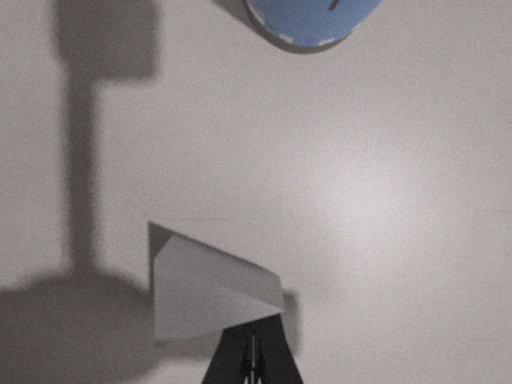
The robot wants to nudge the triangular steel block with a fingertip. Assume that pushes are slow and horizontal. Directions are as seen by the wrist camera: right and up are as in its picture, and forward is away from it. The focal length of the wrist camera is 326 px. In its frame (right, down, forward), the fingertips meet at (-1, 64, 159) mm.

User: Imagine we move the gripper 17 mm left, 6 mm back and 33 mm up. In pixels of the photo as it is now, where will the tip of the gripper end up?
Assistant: (217, 258)

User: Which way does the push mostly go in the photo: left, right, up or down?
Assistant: up

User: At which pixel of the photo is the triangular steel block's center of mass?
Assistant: (204, 287)

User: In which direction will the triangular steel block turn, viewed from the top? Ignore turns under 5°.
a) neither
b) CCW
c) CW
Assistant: b
